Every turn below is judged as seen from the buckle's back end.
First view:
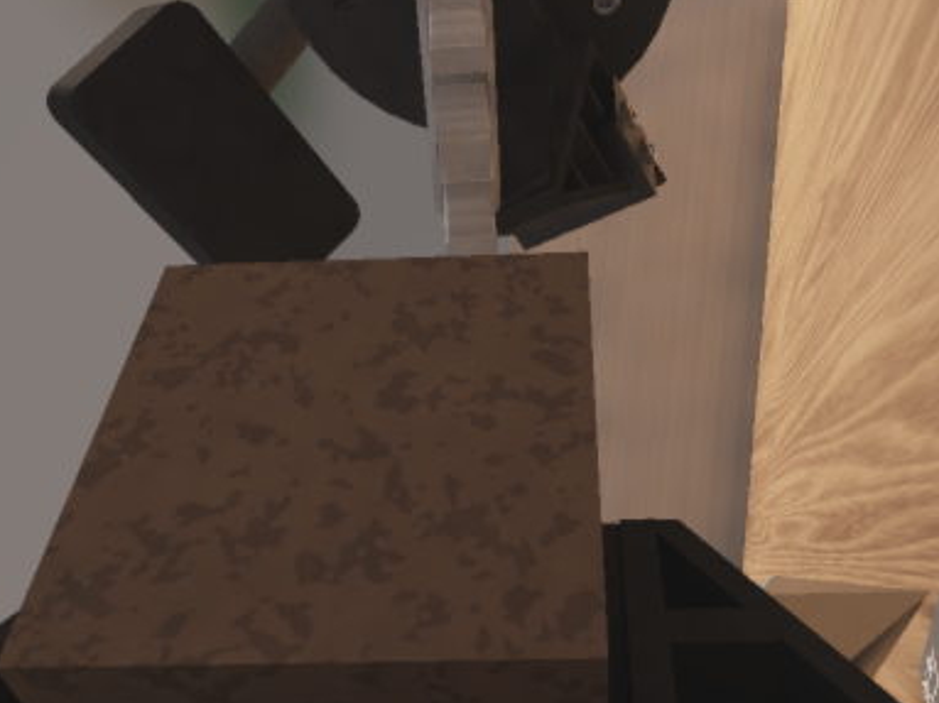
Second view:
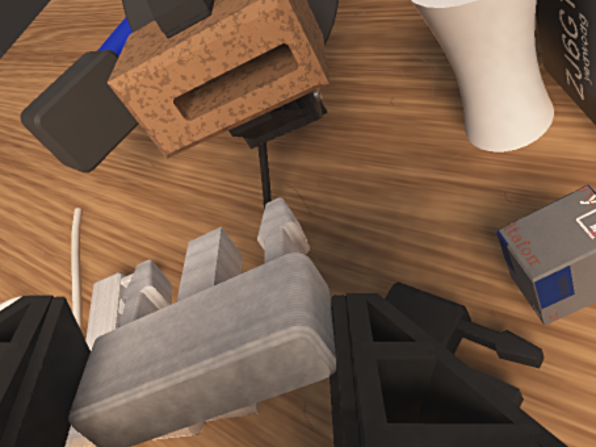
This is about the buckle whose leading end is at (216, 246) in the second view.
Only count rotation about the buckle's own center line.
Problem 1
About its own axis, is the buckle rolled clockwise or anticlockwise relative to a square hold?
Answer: Anticlockwise
